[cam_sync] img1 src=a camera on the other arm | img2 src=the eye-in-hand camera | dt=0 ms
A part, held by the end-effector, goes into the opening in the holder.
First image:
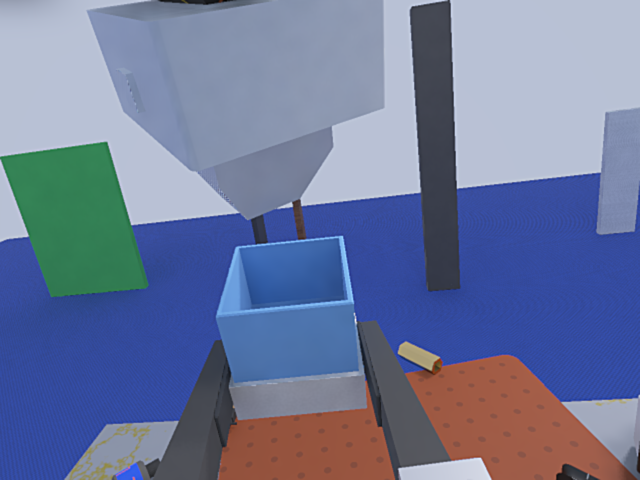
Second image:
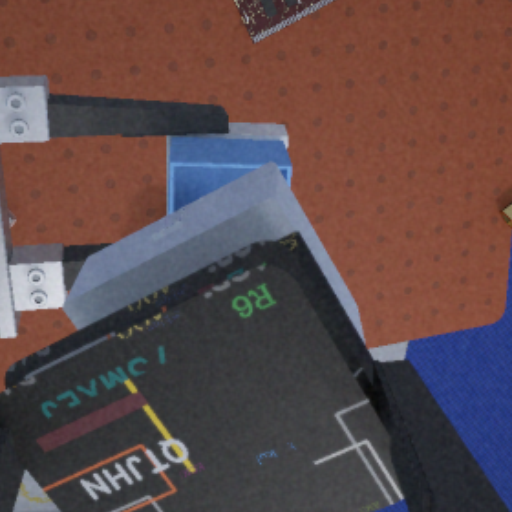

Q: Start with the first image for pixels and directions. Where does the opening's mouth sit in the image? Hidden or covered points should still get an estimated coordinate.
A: [286, 270]
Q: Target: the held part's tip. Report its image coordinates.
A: [260, 198]
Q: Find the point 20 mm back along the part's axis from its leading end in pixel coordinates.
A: [245, 125]
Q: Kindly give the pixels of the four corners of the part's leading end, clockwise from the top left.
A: [222, 198], [271, 179], [300, 198], [247, 220]
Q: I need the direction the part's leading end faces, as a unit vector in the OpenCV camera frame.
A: [0.10, 0.82, 0.57]
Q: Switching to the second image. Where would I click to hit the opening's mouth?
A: [228, 220]
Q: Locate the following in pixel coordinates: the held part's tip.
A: [228, 243]
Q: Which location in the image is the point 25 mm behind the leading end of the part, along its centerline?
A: [222, 286]
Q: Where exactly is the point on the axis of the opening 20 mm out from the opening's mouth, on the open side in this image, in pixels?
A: [231, 248]
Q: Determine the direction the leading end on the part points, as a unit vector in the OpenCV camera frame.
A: [0.02, -0.39, 0.92]
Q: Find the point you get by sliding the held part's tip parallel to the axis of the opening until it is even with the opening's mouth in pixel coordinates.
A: [225, 209]
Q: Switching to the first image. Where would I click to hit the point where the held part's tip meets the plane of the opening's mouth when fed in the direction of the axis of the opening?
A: [274, 274]
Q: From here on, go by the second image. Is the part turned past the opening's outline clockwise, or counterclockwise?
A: counterclockwise
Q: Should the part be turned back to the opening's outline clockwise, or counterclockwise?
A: clockwise
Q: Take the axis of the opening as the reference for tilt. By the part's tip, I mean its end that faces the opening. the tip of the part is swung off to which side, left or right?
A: right
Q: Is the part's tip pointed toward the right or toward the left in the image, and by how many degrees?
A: Toward the right, 5°
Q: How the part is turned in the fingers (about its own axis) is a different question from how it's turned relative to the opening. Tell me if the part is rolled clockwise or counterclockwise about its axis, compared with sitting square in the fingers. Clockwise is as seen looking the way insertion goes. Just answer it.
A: Counterclockwise
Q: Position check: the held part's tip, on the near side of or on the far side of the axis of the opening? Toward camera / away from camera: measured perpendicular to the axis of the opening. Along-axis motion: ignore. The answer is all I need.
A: Near side
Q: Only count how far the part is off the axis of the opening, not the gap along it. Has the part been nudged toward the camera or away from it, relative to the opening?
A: Toward it
